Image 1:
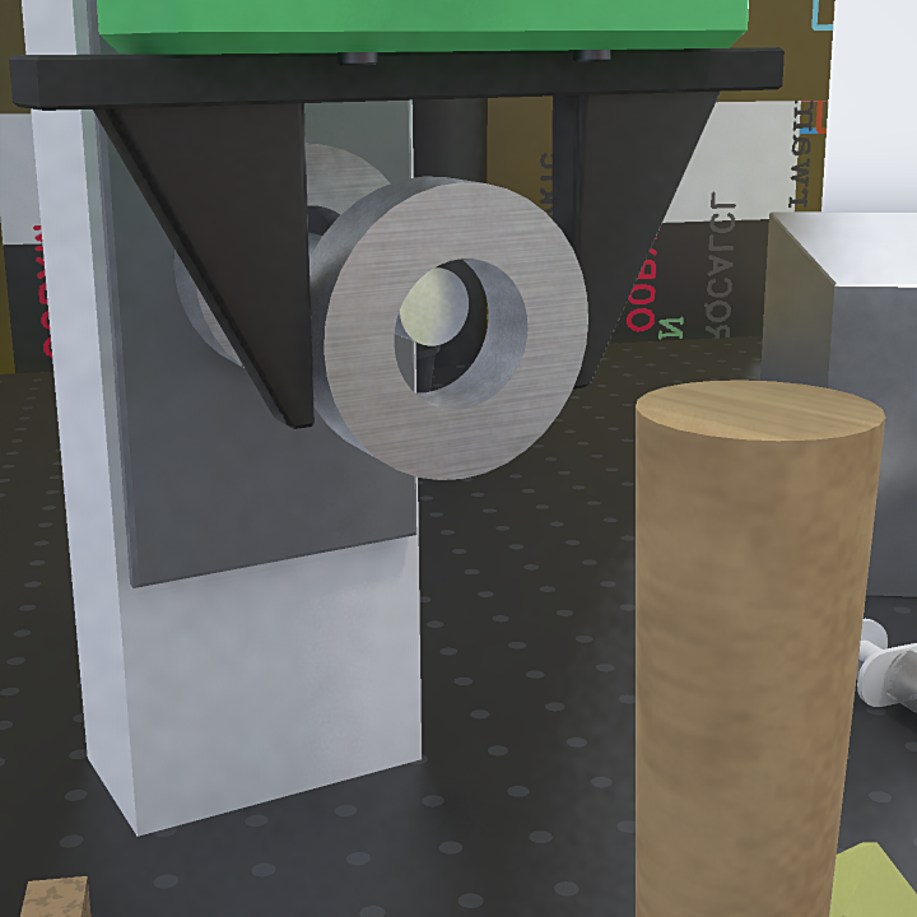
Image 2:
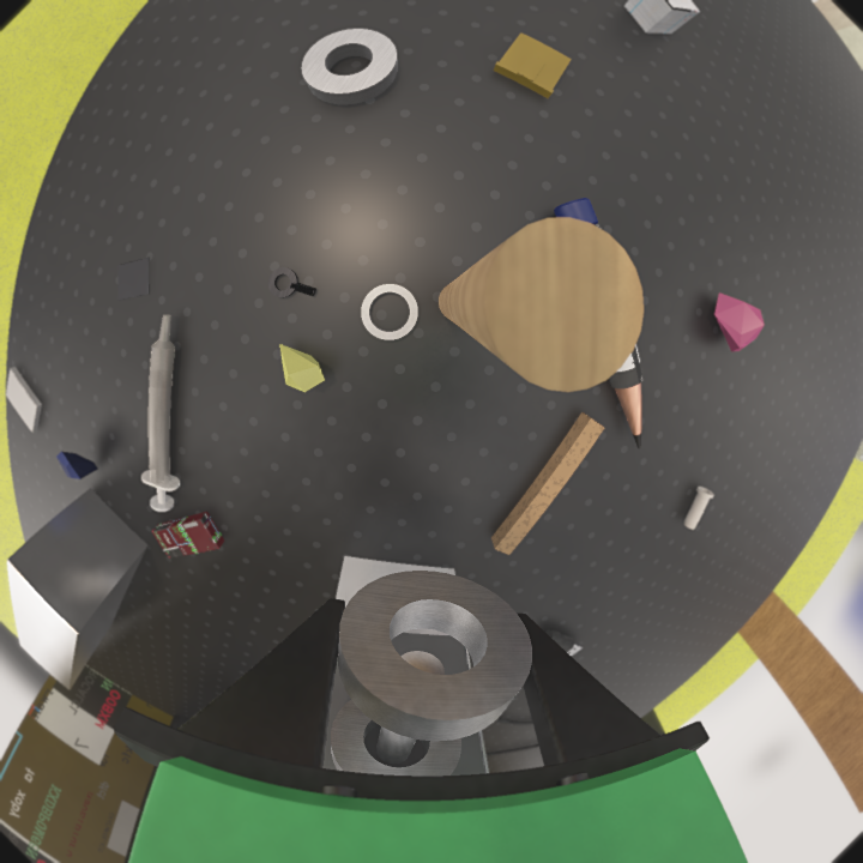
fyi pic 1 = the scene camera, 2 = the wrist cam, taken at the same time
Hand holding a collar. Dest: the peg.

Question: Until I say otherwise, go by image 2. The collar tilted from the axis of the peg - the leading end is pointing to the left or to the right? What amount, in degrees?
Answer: left, 1 deg
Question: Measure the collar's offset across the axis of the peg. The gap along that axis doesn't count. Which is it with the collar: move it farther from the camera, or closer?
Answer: Move it closer to the camera, 2.3 mm.
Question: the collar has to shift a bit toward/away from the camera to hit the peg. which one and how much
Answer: toward, 2.3 mm
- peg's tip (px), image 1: [434, 307]
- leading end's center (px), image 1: [425, 321]
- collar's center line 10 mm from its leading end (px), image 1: [459, 333]
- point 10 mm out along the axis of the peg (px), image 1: [469, 318]
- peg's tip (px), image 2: [419, 670]
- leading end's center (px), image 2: [429, 662]
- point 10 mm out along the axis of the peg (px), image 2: [427, 645]
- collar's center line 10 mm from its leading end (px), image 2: [438, 637]
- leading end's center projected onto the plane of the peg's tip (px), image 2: [428, 664]
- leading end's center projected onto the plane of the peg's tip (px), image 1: [422, 320]
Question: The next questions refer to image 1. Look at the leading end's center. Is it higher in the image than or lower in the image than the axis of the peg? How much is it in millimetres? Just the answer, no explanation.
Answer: lower, 2.4 mm
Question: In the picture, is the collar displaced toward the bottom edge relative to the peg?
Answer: Yes
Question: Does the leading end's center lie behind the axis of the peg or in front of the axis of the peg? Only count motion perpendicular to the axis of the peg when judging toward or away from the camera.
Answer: in front
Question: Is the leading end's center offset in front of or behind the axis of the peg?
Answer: in front
